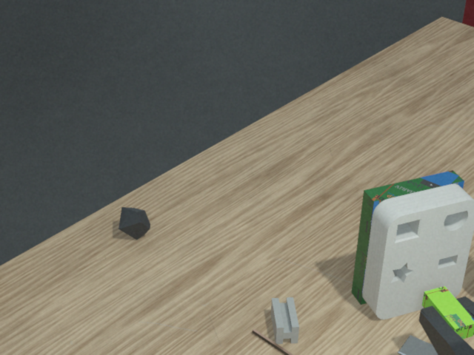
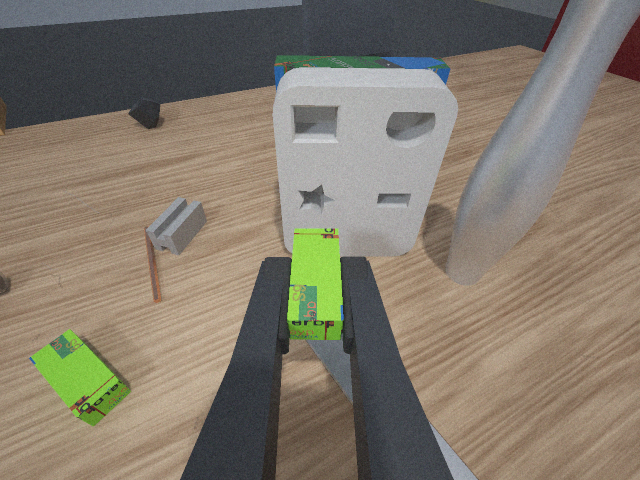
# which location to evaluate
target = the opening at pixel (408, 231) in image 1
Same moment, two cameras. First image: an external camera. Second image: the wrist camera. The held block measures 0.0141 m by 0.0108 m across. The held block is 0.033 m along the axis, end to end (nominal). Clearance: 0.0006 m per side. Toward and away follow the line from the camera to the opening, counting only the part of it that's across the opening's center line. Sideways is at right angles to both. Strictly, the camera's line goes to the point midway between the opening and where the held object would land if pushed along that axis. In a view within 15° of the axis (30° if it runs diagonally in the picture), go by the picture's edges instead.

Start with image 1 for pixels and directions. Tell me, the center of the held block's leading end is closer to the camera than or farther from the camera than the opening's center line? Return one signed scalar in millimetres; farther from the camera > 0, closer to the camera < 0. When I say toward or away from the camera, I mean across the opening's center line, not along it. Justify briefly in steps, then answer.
Image 1: tip at (433,295), opening at (408,231)
Image 2: tip at (316,239), opening at (315,124)
Let g be the gap along the axis, d the offset away from image 1's camera, and s the offset to the right in image 1
s ≈ -14.5 mm
In image 1 it looks 37.7 mm out along the axis: 0.76 g + 0.65 d + 0.01 s = 37.7
In image 2 it looks -0.1 mm across the axis (right is positive): 0.6 d + 0.8 s = -0.1
Solving: g = 33.4 mm, d = 19.2 mm
Answer: 19.2

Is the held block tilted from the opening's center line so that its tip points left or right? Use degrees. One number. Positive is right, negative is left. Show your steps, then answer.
Tip at (433,295)
30 mm back along its center line: (460,328)
If it were straight, that would be at (461,328)
The difference has a component of 0.8 px left
At about 1.77 px/mm, that's 0.8 / 1.77 = 0.5 mm
Its tail end leans asin(0.5 / 30) = 1° that way, so its tip points right
Answer: 1
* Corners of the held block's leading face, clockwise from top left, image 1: (423,291), (444,285), (442,299), (421,304)
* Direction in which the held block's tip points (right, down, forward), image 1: [-0.36, -0.53, 0.76]
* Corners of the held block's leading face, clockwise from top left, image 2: (294,227), (338,228), (336,250), (296,250)
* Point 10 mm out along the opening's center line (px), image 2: (315,138)
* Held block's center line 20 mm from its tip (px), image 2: (315,288)
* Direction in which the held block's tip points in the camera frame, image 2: [0.00, -0.72, 0.70]
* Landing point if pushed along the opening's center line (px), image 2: (315,181)
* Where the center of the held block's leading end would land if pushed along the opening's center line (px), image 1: (404,261)
